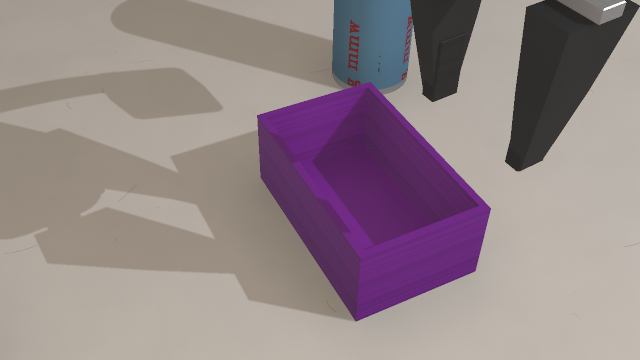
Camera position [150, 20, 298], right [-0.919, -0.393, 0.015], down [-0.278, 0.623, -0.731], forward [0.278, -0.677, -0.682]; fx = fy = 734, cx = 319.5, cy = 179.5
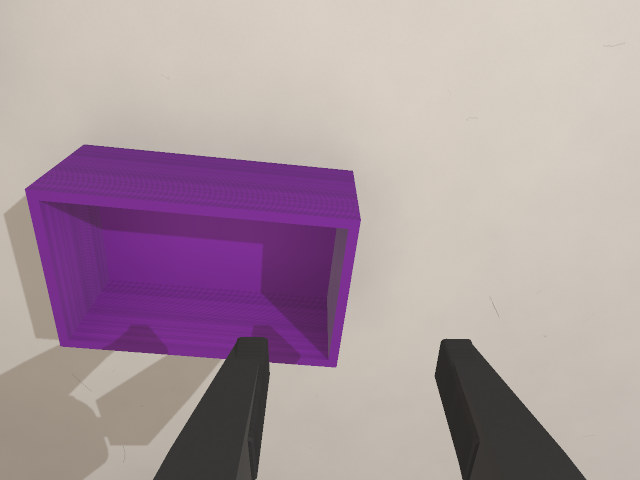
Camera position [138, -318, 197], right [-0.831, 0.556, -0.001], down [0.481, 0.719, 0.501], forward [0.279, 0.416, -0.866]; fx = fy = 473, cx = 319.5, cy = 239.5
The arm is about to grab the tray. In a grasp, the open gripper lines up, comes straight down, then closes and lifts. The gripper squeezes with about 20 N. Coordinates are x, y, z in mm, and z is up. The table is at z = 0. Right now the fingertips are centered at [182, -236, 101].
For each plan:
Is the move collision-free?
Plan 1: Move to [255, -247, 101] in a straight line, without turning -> Yes
